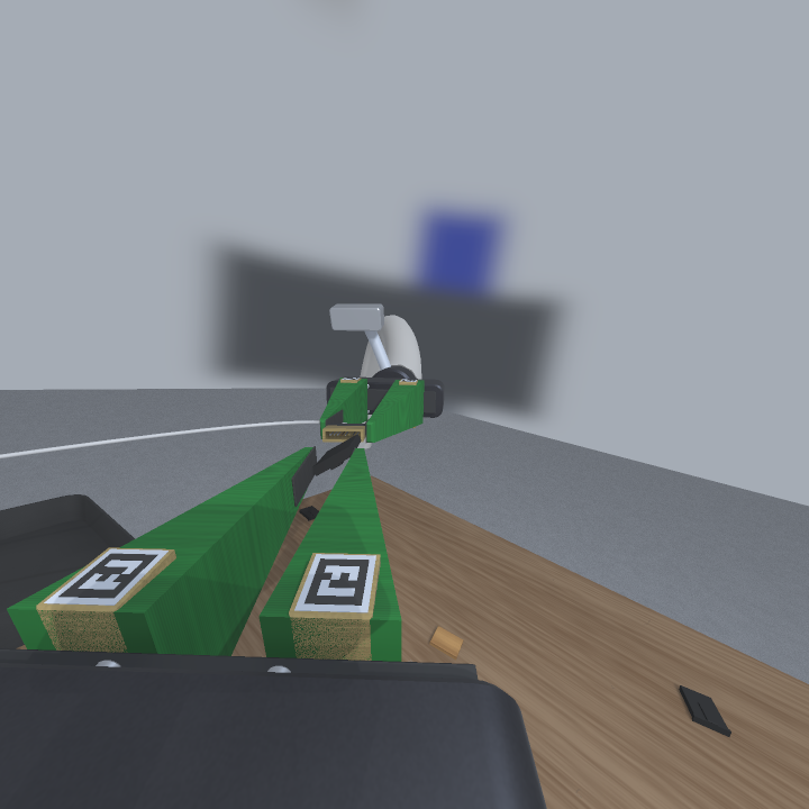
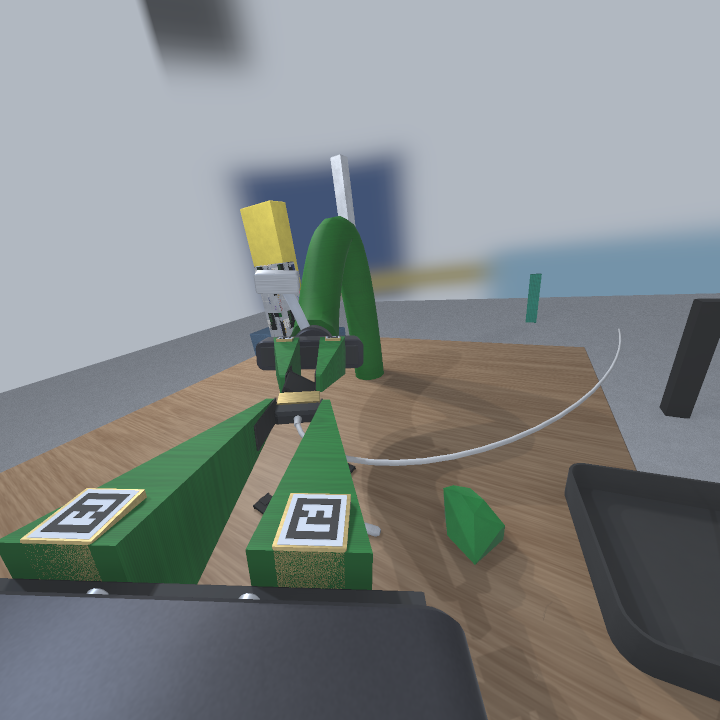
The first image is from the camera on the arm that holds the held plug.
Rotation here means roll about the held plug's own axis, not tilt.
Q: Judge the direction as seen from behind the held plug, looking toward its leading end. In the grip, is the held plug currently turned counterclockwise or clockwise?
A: counterclockwise
